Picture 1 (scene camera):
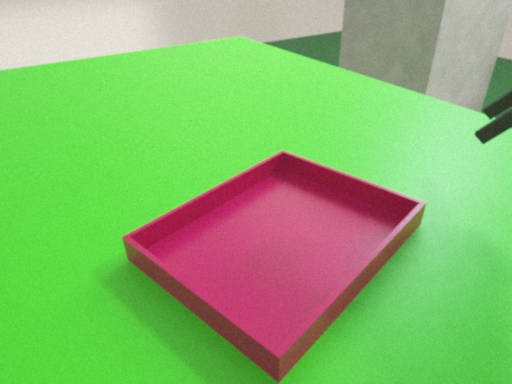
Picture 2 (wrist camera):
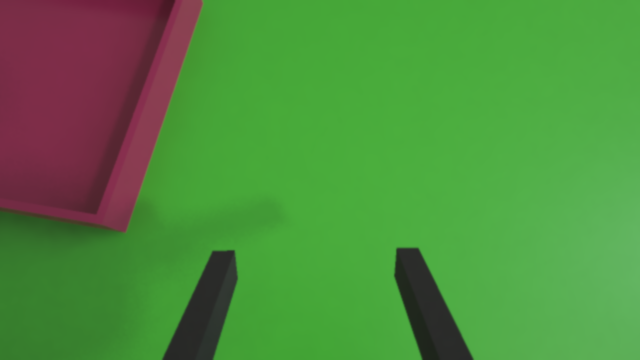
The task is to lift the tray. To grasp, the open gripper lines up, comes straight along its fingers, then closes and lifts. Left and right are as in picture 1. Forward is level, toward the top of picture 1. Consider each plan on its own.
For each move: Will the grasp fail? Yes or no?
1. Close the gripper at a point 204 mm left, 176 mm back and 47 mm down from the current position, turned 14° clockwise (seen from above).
No
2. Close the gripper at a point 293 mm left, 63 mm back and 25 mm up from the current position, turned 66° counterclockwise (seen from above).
Yes
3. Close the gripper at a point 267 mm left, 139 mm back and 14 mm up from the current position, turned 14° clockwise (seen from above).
Yes
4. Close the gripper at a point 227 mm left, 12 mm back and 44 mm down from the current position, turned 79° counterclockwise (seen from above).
No
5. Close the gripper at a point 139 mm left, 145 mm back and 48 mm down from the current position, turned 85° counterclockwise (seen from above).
No
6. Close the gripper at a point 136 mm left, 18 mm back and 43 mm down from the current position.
No
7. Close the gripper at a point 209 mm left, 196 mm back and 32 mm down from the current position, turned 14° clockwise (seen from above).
Yes
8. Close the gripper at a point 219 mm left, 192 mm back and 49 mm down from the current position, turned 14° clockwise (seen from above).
No
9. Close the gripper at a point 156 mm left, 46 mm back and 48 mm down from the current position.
Yes
